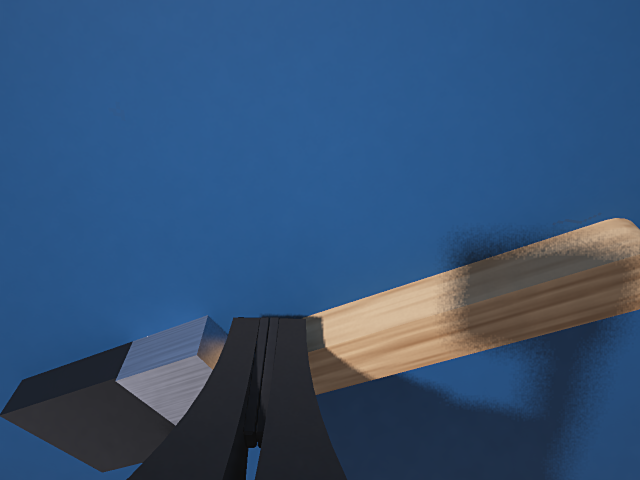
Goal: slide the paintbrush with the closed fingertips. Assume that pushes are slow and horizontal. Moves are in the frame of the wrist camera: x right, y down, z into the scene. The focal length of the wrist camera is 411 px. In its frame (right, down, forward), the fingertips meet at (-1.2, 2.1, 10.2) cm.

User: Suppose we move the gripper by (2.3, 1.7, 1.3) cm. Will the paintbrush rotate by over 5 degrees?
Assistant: Yes.

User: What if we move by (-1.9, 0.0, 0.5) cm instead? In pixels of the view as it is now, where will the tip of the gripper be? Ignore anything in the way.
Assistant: (199, 320)

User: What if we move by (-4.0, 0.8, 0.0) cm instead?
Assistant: (107, 357)

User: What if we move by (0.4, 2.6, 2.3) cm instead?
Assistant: (292, 393)
